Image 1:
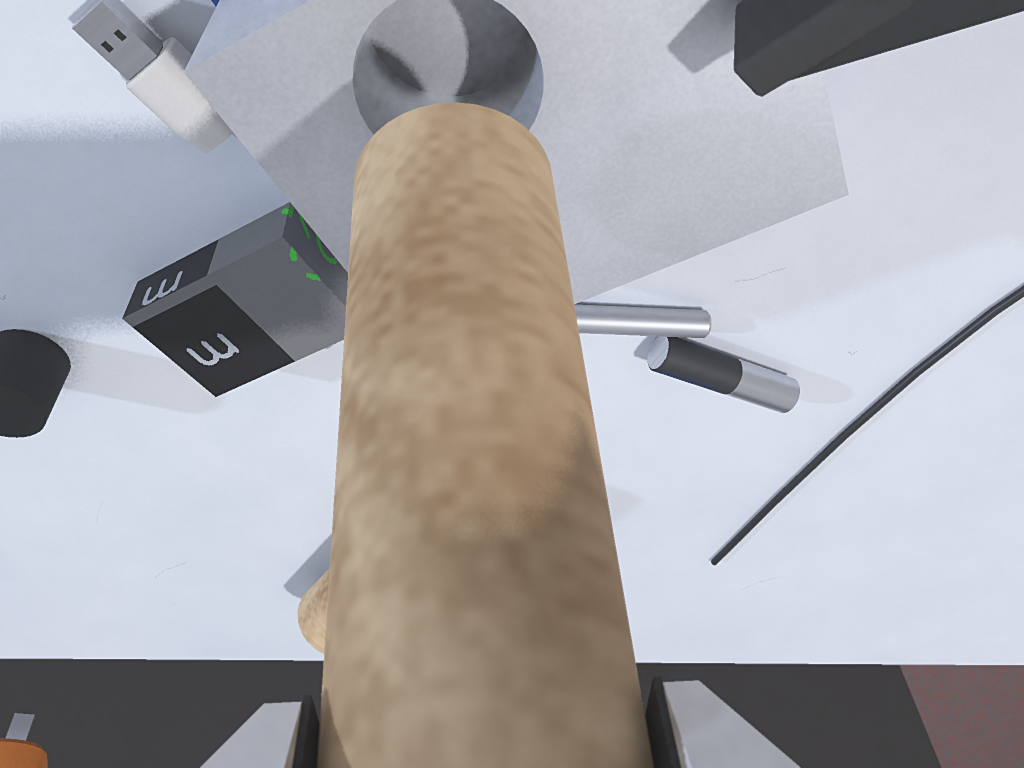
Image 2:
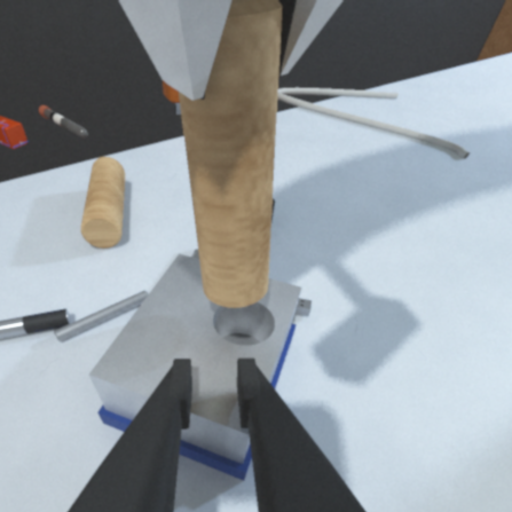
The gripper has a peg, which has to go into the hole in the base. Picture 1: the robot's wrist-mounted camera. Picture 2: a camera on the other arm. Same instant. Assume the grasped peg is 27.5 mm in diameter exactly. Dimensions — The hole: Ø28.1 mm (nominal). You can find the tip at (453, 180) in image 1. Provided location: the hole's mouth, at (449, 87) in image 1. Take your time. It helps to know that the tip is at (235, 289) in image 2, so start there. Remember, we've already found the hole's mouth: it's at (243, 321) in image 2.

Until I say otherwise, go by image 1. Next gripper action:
Swing the peg's back end 7° nearer to the camera, pivoting on its tip. Move the peg 0.05 cm to the left and 0.65 cm nearer to the camera. Then slide it straight in.
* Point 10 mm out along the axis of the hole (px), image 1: (449, 120)
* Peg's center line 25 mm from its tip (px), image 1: (461, 311)
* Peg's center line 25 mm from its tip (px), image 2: (233, 236)
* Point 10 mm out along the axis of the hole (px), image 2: (245, 305)
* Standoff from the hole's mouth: 1.49 cm
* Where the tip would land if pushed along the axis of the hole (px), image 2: (233, 313)
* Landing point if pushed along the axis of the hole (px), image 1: (453, 128)
